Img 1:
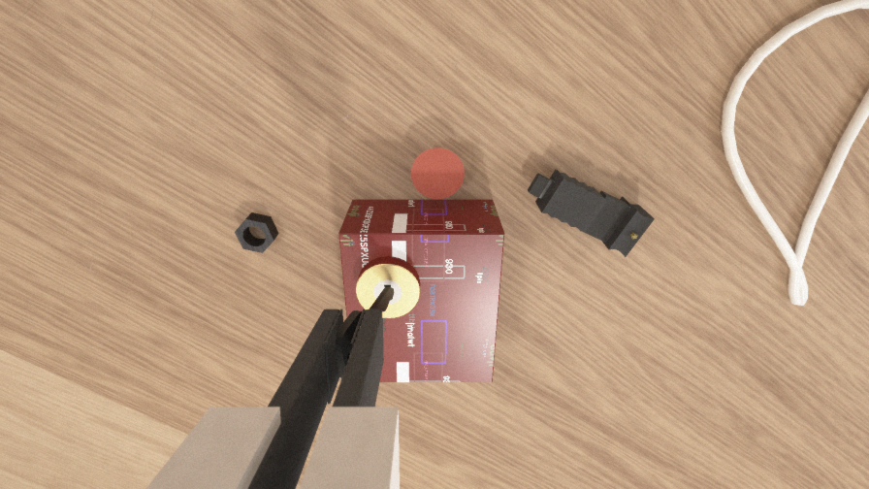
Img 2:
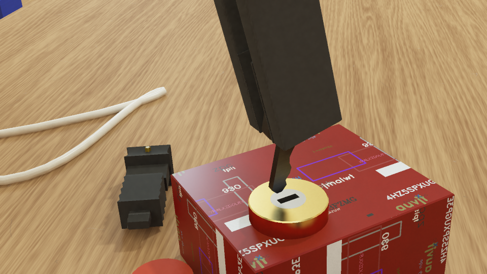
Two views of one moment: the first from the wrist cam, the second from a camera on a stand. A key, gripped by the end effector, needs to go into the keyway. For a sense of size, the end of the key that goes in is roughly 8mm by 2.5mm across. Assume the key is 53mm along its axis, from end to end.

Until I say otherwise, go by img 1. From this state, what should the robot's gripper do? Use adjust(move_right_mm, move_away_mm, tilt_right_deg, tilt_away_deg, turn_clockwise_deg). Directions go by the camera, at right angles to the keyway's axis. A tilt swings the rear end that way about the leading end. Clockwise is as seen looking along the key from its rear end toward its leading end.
adjust(-1.6, 3.7, 17, -3, 6)
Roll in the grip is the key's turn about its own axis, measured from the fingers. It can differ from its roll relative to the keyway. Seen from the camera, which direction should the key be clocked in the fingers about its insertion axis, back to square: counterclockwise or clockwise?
clockwise
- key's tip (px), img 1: (391, 290)
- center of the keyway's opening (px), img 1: (387, 292)
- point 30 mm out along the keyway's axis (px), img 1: (382, 329)
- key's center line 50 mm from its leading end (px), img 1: (344, 357)
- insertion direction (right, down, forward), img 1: [0.00, -0.45, 0.90]
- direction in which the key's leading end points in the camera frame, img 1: [0.30, -0.43, 0.85]
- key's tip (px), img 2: (277, 190)
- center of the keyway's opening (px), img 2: (288, 198)
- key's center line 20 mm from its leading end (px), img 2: (284, 153)
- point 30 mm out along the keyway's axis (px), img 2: (286, 130)
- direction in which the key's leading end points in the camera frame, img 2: [-0.09, 0.74, 0.67]
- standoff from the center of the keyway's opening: 3.9 mm
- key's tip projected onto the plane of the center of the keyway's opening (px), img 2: (277, 198)
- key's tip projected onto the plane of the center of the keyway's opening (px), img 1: (391, 286)
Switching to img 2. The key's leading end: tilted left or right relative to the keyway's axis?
left
